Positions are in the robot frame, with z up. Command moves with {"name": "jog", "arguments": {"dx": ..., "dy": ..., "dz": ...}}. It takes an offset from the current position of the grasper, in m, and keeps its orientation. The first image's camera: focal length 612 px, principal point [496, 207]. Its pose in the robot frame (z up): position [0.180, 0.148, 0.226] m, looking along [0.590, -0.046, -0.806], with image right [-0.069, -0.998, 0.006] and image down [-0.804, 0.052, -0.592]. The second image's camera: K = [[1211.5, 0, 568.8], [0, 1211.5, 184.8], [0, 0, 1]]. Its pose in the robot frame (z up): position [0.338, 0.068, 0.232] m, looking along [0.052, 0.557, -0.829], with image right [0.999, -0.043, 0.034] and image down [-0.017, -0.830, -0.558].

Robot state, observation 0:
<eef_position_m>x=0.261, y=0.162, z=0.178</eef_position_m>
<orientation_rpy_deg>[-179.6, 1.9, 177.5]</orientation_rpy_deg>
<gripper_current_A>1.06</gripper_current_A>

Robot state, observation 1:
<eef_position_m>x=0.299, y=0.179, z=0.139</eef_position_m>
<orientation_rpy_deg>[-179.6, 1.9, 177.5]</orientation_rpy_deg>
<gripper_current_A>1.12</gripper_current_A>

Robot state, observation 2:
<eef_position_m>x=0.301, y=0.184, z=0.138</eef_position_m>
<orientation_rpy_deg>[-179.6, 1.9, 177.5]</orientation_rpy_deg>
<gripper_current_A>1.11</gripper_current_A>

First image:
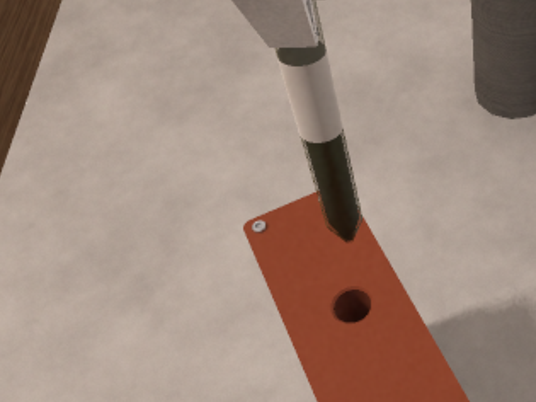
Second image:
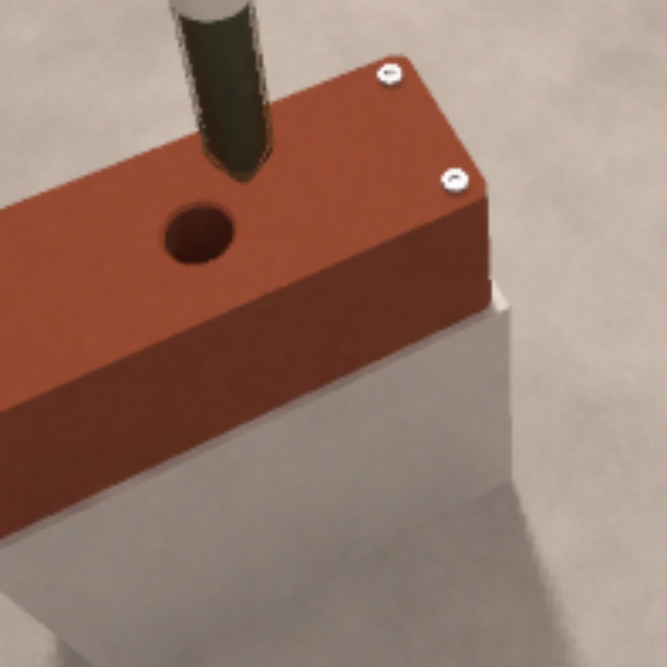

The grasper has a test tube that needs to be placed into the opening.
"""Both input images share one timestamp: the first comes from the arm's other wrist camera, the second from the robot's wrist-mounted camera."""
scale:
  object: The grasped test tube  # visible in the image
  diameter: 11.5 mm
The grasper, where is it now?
x=0.301, y=0.184, z=0.138
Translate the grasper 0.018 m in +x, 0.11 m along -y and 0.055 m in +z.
{"name": "jog", "arguments": {"dx": 0.018, "dy": -0.110, "dz": 0.055}}
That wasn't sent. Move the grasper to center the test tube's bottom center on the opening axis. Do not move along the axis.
{"name": "jog", "arguments": {"dx": -0.013, "dy": 0.002, "dz": 0.000}}
